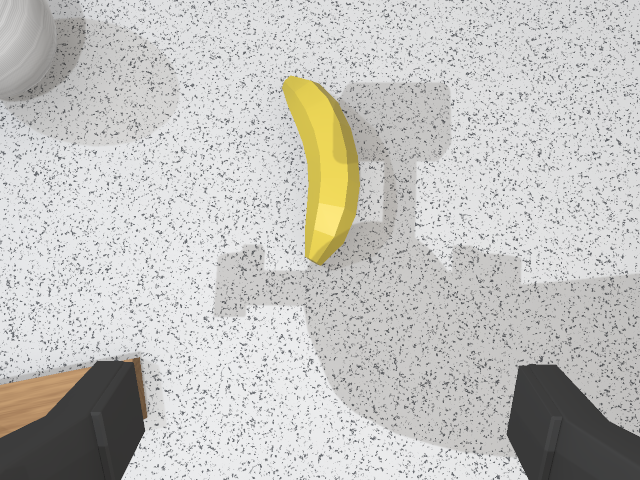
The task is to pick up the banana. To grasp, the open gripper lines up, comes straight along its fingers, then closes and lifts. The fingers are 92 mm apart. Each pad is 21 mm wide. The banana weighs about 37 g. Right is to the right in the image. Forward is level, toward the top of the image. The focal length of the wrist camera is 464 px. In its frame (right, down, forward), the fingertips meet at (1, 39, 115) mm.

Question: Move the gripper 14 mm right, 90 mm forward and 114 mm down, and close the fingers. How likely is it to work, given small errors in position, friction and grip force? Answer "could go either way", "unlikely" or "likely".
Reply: could go either way
